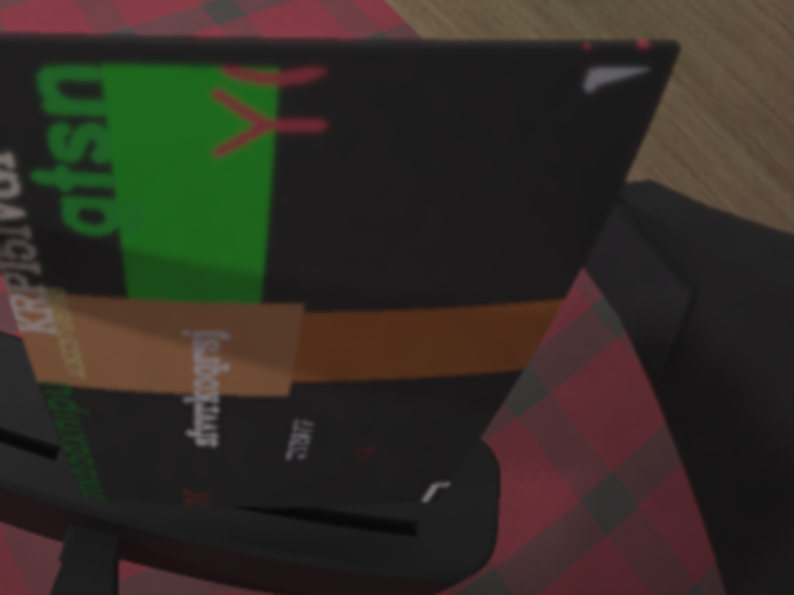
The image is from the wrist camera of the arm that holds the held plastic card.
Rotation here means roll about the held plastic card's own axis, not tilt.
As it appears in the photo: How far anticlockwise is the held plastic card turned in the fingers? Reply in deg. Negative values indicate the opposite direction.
-3
